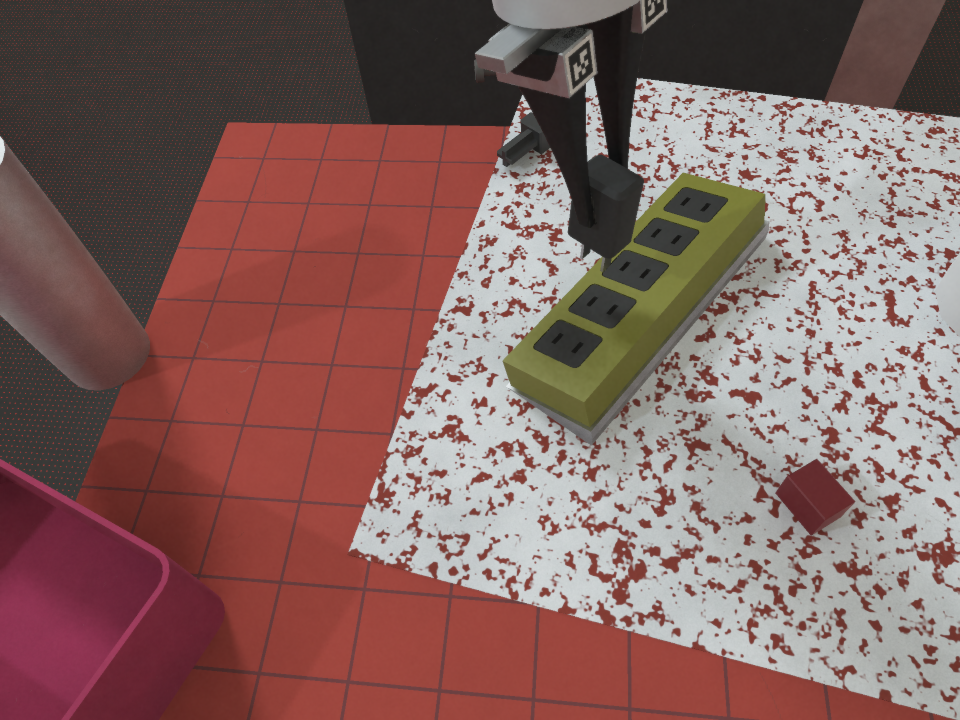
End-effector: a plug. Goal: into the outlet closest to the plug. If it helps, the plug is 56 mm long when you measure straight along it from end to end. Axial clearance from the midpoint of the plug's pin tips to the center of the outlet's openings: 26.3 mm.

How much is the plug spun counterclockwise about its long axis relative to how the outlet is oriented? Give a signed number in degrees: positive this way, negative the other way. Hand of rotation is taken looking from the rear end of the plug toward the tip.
-2
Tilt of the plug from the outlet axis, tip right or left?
Left
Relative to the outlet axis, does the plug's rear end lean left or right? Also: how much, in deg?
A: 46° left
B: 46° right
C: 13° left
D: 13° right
D
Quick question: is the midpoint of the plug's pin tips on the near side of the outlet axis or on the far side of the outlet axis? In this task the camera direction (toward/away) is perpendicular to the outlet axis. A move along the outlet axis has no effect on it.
Far side
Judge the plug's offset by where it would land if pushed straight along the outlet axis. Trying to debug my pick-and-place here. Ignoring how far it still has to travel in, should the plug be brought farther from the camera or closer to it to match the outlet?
Closer
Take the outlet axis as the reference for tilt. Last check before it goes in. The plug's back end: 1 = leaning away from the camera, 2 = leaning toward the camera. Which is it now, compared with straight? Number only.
2
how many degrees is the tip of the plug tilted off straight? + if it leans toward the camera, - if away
-7°
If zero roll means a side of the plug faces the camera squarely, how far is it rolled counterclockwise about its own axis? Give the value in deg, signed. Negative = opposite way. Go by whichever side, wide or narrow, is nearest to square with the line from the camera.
-31
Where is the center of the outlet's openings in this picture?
(602, 305)
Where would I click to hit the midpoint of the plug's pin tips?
(595, 262)
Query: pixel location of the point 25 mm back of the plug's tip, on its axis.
(601, 225)
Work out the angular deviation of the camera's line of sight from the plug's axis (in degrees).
43
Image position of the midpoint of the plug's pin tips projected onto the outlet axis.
(595, 268)
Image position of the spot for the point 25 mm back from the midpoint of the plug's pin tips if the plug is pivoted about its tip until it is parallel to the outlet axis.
(588, 222)
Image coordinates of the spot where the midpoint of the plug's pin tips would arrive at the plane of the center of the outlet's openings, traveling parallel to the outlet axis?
(601, 299)
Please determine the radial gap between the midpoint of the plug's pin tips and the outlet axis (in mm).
4
